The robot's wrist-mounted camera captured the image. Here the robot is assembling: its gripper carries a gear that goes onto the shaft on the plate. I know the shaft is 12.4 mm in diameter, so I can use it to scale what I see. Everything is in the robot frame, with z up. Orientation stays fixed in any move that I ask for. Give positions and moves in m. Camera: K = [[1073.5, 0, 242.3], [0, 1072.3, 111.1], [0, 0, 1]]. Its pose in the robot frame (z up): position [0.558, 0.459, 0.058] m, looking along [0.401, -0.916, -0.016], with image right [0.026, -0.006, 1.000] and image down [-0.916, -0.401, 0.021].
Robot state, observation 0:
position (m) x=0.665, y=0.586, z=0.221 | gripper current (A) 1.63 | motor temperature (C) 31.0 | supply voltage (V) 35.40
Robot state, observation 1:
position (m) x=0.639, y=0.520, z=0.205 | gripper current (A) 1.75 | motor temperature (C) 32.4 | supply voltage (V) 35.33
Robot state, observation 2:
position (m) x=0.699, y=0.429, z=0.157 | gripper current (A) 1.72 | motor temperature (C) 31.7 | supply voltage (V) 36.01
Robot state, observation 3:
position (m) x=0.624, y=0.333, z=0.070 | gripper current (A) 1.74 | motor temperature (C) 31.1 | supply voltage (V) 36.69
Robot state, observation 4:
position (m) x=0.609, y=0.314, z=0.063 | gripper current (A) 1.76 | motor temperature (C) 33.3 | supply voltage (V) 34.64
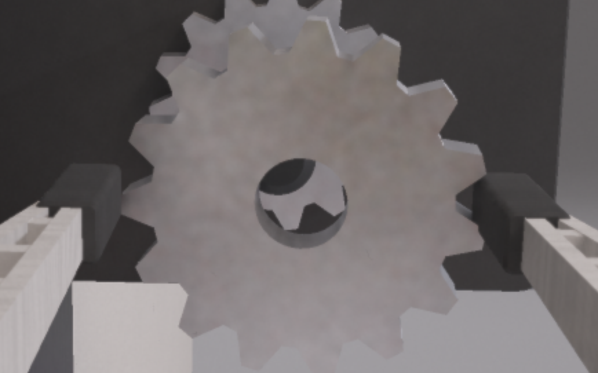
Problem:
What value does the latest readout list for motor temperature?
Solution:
33.3 C
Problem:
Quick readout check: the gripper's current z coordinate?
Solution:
0.063 m
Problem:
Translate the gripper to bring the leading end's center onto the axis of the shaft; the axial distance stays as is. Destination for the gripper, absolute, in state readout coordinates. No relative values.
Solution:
x=0.610, y=0.315, z=0.059
